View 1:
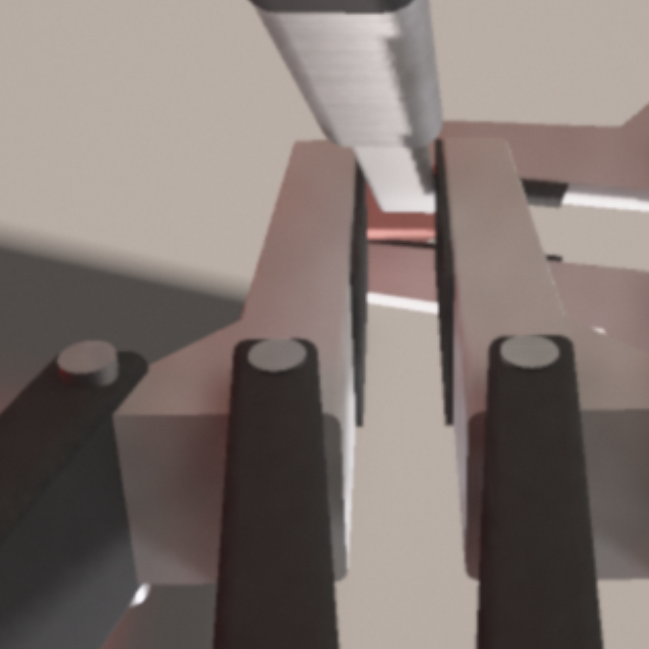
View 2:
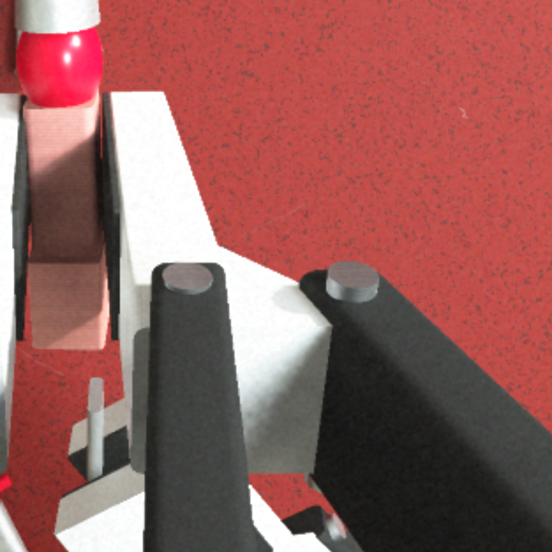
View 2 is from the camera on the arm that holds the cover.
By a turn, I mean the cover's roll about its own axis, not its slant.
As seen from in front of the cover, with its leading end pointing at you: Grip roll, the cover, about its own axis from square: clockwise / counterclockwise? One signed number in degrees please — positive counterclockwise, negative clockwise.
7
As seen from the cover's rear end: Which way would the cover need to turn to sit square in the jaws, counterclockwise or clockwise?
Counterclockwise
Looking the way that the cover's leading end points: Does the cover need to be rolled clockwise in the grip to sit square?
No
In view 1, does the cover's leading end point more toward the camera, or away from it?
Toward
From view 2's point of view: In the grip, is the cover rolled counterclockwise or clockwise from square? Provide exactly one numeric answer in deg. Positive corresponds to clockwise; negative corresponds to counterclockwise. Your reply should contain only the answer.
7
